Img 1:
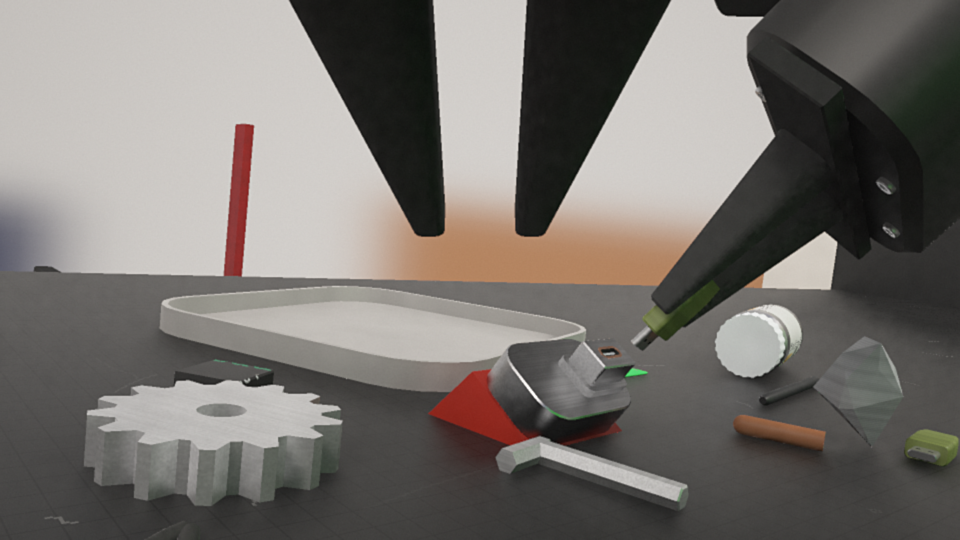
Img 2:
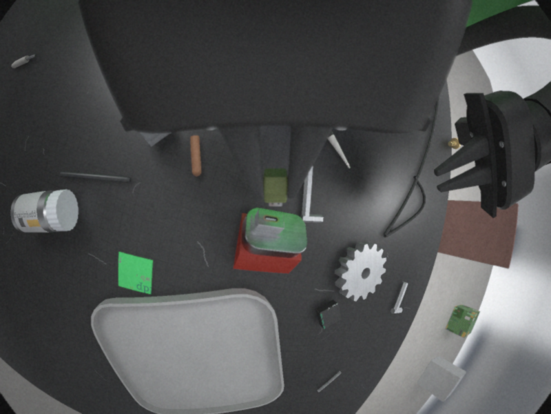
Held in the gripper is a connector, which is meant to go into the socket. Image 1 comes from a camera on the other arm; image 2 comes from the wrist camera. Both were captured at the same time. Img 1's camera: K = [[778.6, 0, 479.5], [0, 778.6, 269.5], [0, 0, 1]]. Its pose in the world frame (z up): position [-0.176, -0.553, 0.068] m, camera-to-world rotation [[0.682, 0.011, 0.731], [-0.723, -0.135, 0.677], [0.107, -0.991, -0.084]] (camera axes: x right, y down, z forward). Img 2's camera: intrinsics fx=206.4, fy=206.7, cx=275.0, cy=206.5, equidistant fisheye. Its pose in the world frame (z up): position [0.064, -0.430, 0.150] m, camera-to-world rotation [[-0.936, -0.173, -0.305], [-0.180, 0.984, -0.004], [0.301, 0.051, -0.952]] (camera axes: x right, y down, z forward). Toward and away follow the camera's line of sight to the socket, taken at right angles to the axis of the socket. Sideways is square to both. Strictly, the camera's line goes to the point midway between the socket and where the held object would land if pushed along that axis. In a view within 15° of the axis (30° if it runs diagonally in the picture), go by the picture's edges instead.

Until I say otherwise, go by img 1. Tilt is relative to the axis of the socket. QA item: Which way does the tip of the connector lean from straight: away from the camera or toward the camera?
The tip leans 19° toward the camera.
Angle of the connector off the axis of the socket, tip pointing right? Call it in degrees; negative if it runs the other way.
-8
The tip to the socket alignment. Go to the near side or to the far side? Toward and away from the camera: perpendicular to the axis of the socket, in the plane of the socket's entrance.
Far side
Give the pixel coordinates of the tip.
[636, 346]
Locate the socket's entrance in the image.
[610, 352]
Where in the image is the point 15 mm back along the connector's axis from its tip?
[673, 311]
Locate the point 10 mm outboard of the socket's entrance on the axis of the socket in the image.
[628, 328]
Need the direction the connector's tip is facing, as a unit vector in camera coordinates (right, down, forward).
[-0.70, 0.70, 0.16]
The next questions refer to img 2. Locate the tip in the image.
[275, 204]
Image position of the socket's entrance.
[271, 218]
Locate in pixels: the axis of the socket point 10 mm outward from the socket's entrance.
[277, 210]
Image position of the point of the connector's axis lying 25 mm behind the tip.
[275, 178]
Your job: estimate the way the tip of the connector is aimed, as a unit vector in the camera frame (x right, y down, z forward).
[0.00, 0.53, 0.85]
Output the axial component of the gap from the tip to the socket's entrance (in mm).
7.9 mm
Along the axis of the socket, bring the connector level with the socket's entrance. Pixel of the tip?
[271, 211]
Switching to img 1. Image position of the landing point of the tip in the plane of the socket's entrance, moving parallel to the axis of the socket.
[621, 364]
